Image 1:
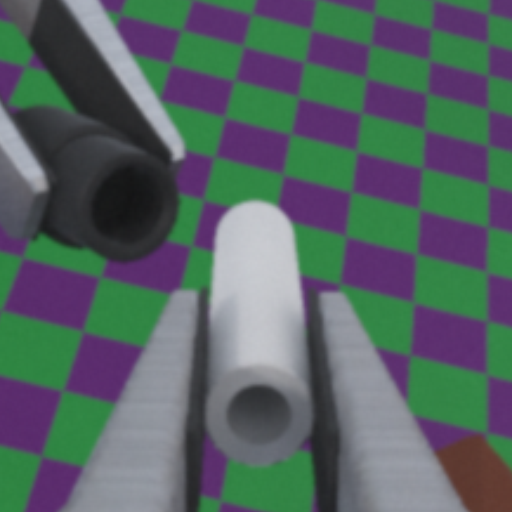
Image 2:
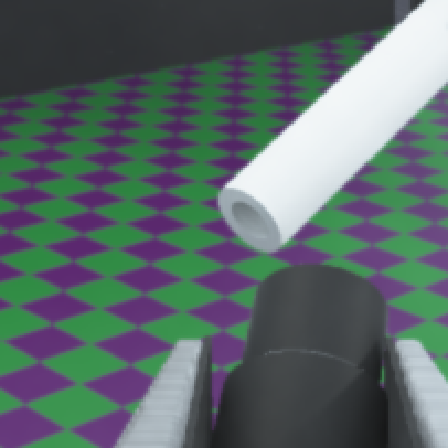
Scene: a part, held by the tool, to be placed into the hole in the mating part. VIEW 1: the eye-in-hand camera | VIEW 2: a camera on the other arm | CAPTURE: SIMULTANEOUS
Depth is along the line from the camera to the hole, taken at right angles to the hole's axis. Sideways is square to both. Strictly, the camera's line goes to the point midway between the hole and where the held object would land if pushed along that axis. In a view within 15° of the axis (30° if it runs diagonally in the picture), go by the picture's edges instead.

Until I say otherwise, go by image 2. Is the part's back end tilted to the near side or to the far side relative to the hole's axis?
Near side
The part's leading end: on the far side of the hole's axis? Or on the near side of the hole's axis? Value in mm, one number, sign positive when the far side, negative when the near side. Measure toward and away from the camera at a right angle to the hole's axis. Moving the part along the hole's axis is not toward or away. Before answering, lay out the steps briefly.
Image 2: leading end at [249, 220], hole at [321, 306]
Image 1: leading end at [254, 239], hole at [131, 208]
Let g be the gap along the axis, d the offset away from image 2's camera, and s the offset to the right in image 2
s ≈ -10.5 mm
In image 2 it looks 9.4 mm out along the axis: 0.78 g - 0.63 d - 0.03 s = 9.4
In image 1 it looks 16.9 mm out along the axis: 0.49 g + 0.57 d - 0.66 s = 16.9
Solving: g = 15.2 mm, d = 4.4 mm
Final answer: 4.4
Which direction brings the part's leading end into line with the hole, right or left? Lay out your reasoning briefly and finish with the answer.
Leading end at [249, 220], hole at [321, 306]
Gap along the axis ≈ 15.2 mm
Pushed straight in, it lands at [230, 312]
Its miss has a component of 88.4 px left
Scale that way ≈ 8.39 px/mm
Offset = 88.4 / 8.39 = 10.5 mm
Final answer: Right
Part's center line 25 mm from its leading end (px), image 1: [256, 292]
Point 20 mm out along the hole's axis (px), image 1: [200, 241]
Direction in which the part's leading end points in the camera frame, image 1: [0.00, -0.23, 0.97]
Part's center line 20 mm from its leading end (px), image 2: [343, 130]
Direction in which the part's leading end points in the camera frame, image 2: [-0.62, 0.62, -0.47]
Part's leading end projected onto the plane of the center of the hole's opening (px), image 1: [200, 214]
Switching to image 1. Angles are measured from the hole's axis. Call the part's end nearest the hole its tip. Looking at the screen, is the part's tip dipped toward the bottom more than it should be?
No
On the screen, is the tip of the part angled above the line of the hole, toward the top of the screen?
Yes
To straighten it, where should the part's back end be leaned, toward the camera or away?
It should be leaned away from the camera.
